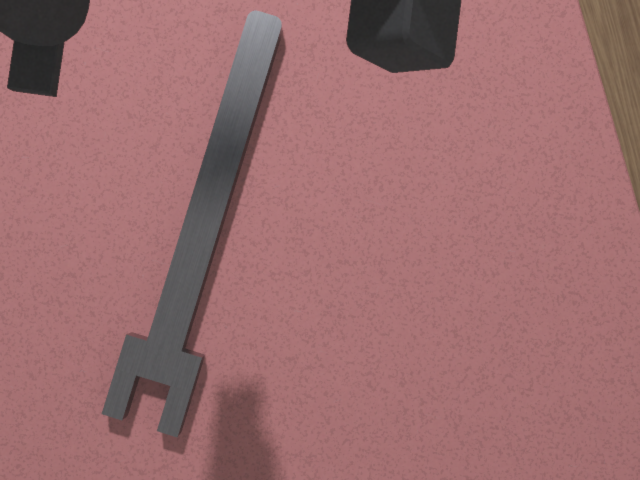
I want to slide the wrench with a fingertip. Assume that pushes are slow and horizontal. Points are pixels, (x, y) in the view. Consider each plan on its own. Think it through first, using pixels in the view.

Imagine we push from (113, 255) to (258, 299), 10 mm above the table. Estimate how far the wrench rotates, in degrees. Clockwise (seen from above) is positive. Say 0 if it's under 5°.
Center of mass: (199, 237)
Looking along the push, its line passes 29 mm right of the center of mass.
Pushing on the right turns it counterclockwise.
Answer: -24

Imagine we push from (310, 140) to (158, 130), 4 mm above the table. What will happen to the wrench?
Center of mass: (199, 237)
Looking along the push, its line passes 74 mm right of the center of mass.
Pushing on the right turns it counterclockwise.
Answer: It slides, and turns counterclockwise by about 25° (seen from above).
